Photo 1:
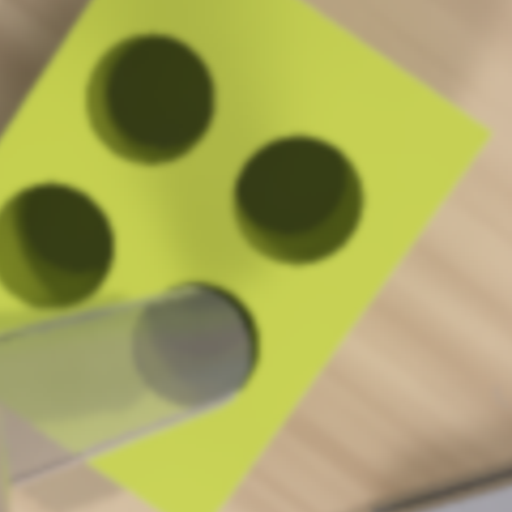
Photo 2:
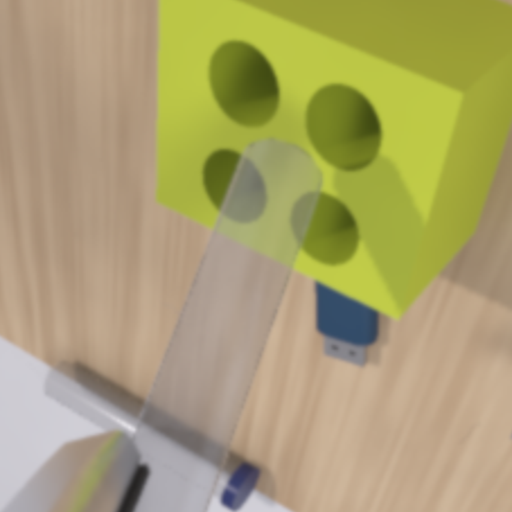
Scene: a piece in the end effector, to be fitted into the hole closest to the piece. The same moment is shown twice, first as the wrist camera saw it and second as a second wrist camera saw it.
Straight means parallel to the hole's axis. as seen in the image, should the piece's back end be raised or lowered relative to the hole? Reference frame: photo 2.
it should be raised.
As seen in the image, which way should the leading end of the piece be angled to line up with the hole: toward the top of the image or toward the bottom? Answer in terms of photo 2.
bottom
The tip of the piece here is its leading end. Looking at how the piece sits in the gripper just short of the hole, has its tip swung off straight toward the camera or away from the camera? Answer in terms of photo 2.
Its tip has swung 9° toward the camera.
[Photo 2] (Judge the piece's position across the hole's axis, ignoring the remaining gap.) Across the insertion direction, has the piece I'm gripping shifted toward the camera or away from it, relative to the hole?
It has shifted away from the camera.
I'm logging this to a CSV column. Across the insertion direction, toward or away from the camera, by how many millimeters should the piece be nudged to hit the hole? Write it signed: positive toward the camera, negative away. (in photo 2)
3
